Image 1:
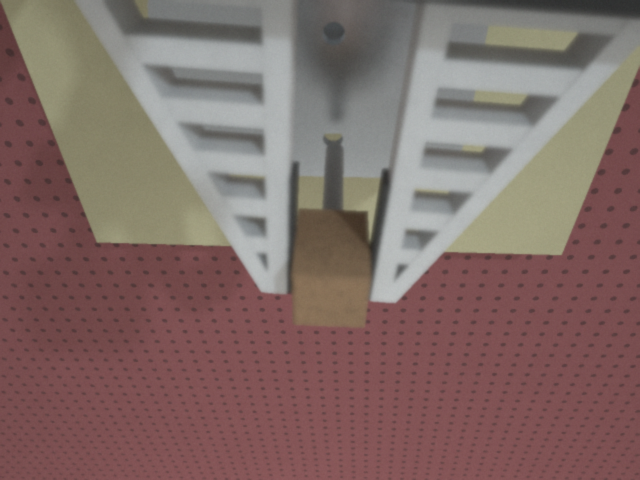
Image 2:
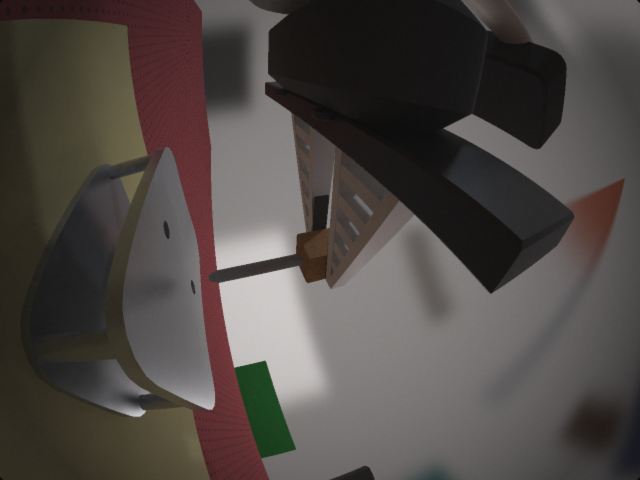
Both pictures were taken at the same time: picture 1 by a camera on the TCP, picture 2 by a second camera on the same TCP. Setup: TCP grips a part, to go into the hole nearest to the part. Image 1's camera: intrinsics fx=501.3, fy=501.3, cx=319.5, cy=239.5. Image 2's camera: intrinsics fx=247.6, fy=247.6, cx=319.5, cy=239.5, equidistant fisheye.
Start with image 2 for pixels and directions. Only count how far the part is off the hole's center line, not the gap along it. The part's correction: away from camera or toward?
Away from the camera.
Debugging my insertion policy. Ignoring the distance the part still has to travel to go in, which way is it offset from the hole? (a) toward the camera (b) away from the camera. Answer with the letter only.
a
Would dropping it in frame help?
Yes
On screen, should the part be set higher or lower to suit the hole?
lower
